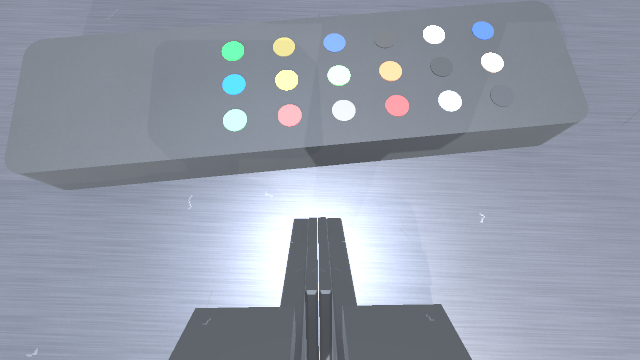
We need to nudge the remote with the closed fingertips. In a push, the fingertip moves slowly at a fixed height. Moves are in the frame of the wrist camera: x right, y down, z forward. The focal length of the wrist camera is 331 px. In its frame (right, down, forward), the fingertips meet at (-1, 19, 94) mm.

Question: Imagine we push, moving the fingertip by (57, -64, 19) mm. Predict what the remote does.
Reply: It slides, and turns counterclockwise by about 20° (seen from above).
